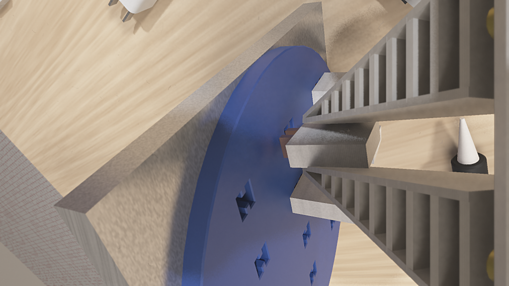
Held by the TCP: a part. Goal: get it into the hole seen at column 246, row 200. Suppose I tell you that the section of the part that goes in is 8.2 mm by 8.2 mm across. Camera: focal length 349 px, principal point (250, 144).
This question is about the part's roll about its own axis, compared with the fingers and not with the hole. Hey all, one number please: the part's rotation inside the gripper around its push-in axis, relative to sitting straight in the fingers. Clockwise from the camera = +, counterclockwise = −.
-27°

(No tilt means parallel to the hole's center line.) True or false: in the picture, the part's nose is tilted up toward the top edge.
False

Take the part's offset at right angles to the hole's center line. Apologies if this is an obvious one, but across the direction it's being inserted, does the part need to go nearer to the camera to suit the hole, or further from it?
nearer

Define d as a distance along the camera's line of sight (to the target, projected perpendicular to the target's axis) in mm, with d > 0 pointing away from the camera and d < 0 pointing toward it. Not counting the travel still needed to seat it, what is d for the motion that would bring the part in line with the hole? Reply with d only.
-21.9

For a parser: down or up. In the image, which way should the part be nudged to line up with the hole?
down

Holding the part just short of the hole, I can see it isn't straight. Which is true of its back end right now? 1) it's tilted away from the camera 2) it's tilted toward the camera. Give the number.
2

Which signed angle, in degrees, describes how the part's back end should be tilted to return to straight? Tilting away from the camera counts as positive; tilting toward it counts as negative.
+4°
